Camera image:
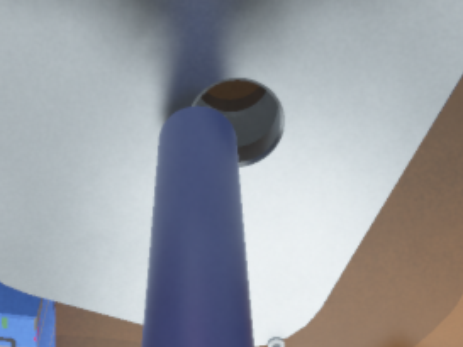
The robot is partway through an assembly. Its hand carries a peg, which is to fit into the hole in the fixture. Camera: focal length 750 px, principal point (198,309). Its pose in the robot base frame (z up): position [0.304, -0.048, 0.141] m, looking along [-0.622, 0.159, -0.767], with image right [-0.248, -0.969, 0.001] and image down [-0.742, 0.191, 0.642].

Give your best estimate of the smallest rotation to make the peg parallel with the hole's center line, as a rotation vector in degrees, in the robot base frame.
[0, 0, 0]
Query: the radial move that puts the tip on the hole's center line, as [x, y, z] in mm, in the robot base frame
[-0.1, -7.5, 0.0]
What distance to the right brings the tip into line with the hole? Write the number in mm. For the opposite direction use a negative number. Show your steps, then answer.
Tip at (197,140), hole at (236,124)
Gap along the axis ≈ 2.9 mm
Pushed straight in, it lands at (197,133)
Its miss has a component of 38.9 px to the left
Scale that way ≈ 5.31 px/mm
Offset = 38.9 / 5.31 = 7.3 mm
Answer: 7.3
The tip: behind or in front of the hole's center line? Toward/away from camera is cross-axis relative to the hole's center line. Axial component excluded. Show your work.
Tip at (197,140), hole at (236,124)
Gap along the axis ≈ 2.9 mm
Pushed straight in, it lands at (197,133)
Its miss has a component of 6.5 px away from the viewer
Scale that way ≈ 4.88 px/mm
Offset = 6.5 / 4.88 = 1.3 mm
Answer: Behind
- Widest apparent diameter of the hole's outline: 90 px
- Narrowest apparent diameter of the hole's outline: 82 px
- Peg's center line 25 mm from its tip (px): (197,212)
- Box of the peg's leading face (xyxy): [164, 108, 231, 169]
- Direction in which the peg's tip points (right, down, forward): [0.00, -0.64, 0.77]
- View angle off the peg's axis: 27°
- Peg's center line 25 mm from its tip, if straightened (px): (197,213)
